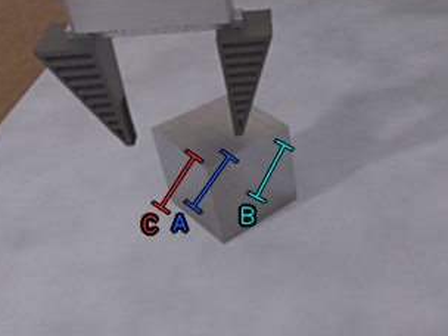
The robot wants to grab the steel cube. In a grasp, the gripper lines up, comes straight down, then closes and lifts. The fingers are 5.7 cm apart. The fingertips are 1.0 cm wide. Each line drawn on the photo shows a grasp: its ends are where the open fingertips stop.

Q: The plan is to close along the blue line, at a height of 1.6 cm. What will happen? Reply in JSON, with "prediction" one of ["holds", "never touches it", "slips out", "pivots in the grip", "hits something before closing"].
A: {"prediction": "hits something before closing"}
